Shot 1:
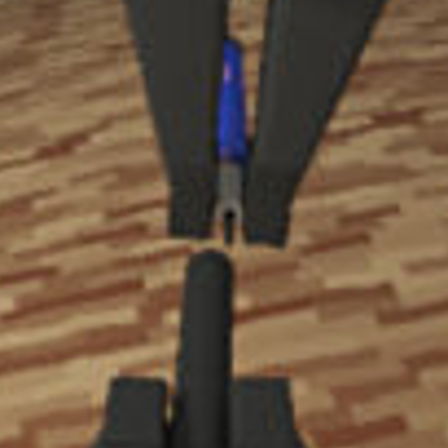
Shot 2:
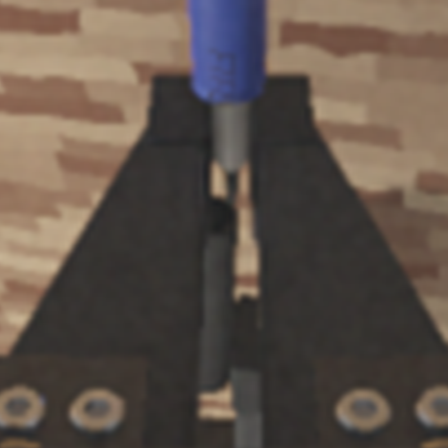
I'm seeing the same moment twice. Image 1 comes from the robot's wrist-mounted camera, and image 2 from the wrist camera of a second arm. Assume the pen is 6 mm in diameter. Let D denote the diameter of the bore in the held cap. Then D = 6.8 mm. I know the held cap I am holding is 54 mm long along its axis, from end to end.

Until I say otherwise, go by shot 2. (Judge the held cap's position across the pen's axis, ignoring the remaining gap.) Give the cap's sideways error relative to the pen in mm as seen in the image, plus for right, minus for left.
-3.3 mm
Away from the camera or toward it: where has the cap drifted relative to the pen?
Away from it
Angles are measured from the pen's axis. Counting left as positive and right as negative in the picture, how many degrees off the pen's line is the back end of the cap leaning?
2°
